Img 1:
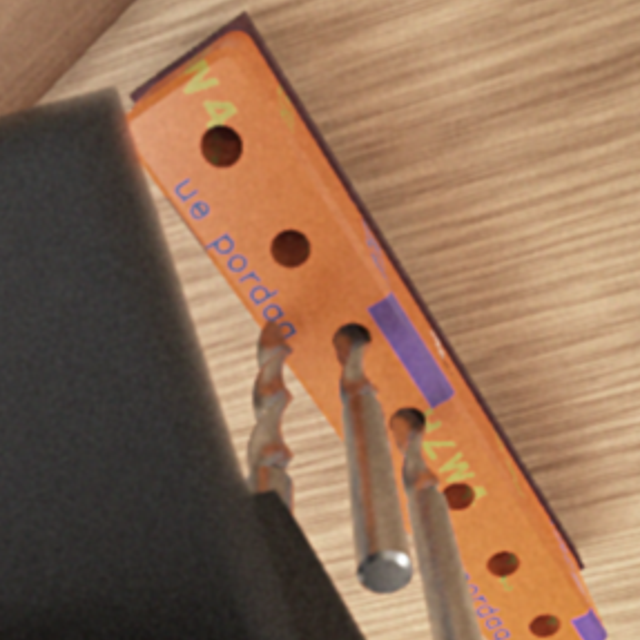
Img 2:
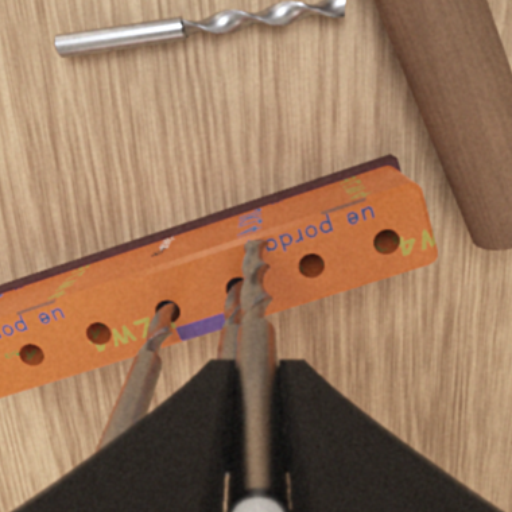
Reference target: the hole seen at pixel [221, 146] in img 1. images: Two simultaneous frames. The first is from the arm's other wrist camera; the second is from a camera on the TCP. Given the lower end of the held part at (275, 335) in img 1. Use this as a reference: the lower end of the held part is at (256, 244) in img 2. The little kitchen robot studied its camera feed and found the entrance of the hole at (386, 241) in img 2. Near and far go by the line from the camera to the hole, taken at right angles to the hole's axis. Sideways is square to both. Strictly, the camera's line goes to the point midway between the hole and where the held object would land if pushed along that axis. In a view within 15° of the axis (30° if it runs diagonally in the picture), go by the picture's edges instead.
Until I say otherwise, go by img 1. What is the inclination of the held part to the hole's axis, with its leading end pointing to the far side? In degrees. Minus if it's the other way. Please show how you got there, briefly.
Leading end at (275, 335)
30 mm back along its center line: (272, 416)
If it were straight, that would be at (271, 417)
The difference has a component of 0.9 px to the near side
At about 5.53 px/mm, that's 0.9 / 5.53 = 0.2 mm
Its rear end leans asin(0.2 / 30) = 0° that way
Answer: 0
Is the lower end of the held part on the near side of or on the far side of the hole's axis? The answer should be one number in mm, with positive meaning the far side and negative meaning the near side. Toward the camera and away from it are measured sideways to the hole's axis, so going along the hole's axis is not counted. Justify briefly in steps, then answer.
Img 1: leading end at (275, 335), hole at (221, 146)
Img 2: leading end at (256, 244), hole at (386, 241)
Let g be the gap along the axis, d the offset away from img 1's camera, and s the offset to the right in img 1
s ≈ 14.3 mm
In img 1 it looks 28.6 mm out along the axis: 0.23 g + 0.95 d - 0.2 s = 28.6
In img 2 it looks -19.7 mm out along the axis: 0.4 g - 0.81 d + 0.44 s = -19.7
Solving: g = 1.4 mm, d = 32.8 mm
Answer: 32.8
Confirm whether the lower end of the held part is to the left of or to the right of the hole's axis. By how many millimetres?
right, 14.3 mm
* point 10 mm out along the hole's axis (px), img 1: (216, 161)
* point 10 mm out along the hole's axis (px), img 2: (396, 254)
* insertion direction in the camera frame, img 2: [0.00, -0.29, 0.96]
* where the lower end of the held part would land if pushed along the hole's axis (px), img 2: (256, 243)
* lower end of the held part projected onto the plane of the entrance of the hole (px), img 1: (275, 332)
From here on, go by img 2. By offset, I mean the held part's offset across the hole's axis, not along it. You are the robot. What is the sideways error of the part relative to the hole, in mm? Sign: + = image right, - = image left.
-33.5 mm
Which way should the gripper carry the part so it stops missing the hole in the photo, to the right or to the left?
It should carry it to the right.
